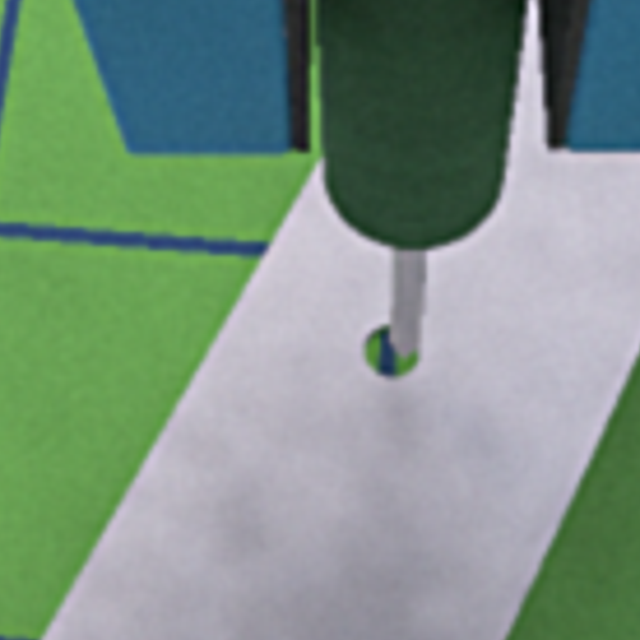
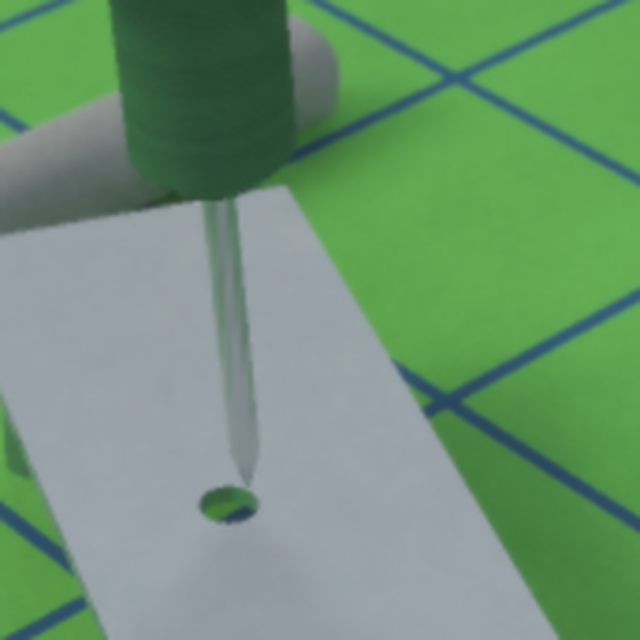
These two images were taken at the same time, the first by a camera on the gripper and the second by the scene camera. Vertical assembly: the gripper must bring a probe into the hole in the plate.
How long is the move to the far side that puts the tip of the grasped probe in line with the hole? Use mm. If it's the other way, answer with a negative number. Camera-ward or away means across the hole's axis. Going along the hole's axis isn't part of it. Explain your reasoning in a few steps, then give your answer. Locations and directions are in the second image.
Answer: The second image: leading end at [248, 486], hole at [228, 504]
The first image: leading end at [404, 356], hole at [392, 351]
Let g be the gap along the axis, d the offset away from the second image's camera, and s the offset to the right in the second image
s ≈ 1.4 mm
In the second image it looks 1.3 mm out along the axis: 0.78 g + 0.62 d = 1.3
In the first image it looks 1.0 mm across the axis (right is positive): 0.52 d + 0.86 s = 1.0
Solving: g = 2.0 mm, d = -0.4 mm
So: 0.4
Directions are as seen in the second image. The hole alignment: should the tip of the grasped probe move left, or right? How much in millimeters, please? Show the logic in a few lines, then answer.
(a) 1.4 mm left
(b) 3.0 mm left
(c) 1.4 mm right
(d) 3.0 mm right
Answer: Leading end at [248, 486], hole at [228, 504]
Gap along the axis ≈ 2.0 mm
Pushed straight in, it lands at [248, 507]
Its miss has a component of 19.3 px right
Scale that way ≈ 13.87 px/mm
Offset = 19.3 / 13.87 = 1.4 mm
So: a
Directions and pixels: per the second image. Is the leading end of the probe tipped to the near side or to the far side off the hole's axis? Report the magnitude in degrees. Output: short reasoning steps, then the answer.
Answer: Leading end at [248, 486]
30 mm back along its center line: [211, 127]
If it were straight, that would be at [244, 119]
The difference has a component of 6.3 px to the near side
At about 8.2 px/mm, that's 6.3 / 8.2 = 0.8 mm
Its rear end leans asin(0.8 / 30) = 2° that way, so its leading end points to the far side
So: Far side, 2°
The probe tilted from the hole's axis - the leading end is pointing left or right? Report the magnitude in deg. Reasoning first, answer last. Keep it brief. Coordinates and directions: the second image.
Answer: Leading end at [248, 486]
30 mm back along its center line: [211, 127]
If it were straight, that would be at [244, 119]
The difference has a component of 33.1 px left
At about 15.46 px/mm, that's 33.1 / 15.46 = 2.1 mm
Its rear end leans asin(2.1 / 30) = 4° that way, so its leading end points right
So: Right, 4°
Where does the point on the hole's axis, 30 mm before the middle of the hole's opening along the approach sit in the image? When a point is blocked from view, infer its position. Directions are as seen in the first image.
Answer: [432, 169]
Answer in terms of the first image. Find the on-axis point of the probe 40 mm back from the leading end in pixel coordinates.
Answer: [418, 68]
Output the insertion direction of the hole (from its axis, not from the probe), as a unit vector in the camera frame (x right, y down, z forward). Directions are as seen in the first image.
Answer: [-0.07, 0.49, 0.87]
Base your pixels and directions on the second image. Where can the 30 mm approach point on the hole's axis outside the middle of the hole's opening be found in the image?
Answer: [222, 143]
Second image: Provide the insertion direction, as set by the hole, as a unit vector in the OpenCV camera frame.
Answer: [0.00, 0.73, 0.69]
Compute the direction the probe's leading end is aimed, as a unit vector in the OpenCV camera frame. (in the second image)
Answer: [0.07, 0.71, 0.70]
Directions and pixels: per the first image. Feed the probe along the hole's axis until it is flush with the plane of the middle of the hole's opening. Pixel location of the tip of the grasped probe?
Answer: [402, 366]
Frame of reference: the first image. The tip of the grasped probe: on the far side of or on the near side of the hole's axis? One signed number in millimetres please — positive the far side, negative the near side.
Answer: -1.0
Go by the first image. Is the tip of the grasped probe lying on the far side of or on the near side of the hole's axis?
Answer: Near side
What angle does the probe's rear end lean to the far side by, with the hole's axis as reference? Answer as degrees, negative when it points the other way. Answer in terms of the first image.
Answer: 1
